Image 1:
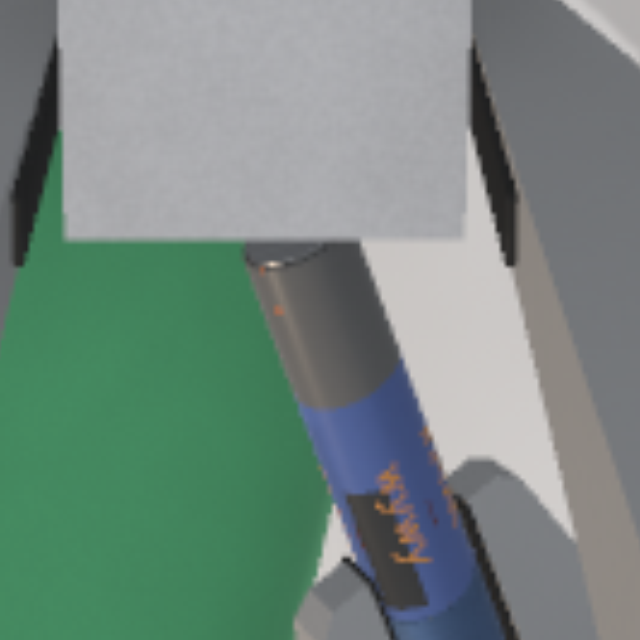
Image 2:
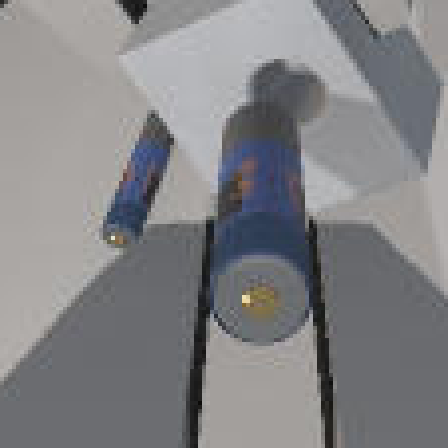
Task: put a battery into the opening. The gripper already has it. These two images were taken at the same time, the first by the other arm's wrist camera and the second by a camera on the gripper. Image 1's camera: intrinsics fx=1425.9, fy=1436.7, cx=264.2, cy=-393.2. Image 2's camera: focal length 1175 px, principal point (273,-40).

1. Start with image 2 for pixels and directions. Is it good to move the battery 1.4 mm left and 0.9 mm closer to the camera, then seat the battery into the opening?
No. That move goes the wrong way. Tilt the battery's back end 8° left and 19° farther from the camera, pivoting on its leading end. Move the battery 1.4 mm right and 0.9 mm closer to the camera. Then push it straight in.
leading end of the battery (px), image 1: (294,230)
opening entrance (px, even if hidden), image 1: (312,131)
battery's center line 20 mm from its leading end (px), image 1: (367,428)
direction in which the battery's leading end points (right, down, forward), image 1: [-0.34, -0.94, -0.07]
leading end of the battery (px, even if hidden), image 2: (261,137)
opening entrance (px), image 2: (287,96)
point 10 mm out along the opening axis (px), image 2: (271,138)
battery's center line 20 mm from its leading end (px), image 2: (261,198)
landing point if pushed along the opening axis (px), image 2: (276,97)
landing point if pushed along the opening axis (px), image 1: (295,134)
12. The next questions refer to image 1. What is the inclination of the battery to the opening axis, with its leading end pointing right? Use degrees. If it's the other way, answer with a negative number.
-20
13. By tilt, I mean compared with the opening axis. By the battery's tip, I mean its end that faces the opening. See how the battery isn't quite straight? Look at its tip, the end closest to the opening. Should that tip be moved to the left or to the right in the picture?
Right
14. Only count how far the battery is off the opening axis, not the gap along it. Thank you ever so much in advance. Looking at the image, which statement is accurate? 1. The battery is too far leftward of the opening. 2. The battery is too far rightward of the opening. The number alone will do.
1
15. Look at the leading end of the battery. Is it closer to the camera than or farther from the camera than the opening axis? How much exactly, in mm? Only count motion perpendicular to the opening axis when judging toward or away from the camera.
0.5 mm closer
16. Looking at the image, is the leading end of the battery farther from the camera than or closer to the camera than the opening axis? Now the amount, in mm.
0.5 mm closer
